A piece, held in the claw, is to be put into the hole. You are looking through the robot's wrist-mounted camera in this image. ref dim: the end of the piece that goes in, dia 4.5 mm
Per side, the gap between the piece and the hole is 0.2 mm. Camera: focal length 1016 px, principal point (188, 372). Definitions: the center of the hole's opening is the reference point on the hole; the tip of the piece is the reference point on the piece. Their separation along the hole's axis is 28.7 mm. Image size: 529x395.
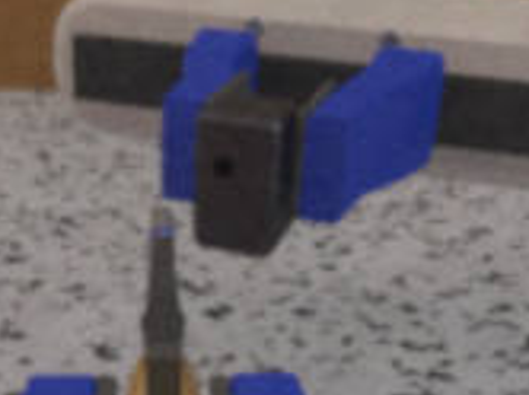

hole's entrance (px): (221, 168)
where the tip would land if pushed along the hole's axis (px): (214, 166)
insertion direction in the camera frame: [0.34, -0.47, 0.81]
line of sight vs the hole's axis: 26°
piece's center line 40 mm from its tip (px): (163, 347)
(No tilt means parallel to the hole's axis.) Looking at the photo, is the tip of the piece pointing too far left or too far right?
It's pointing too far left.
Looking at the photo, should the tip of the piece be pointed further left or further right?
It should be pointed further right.
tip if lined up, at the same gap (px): (170, 219)
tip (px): (162, 217)
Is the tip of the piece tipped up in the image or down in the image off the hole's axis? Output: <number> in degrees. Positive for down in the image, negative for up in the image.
-6
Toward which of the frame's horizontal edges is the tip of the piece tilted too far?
Toward the top edge
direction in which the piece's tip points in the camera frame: [-0.02, -0.59, 0.81]
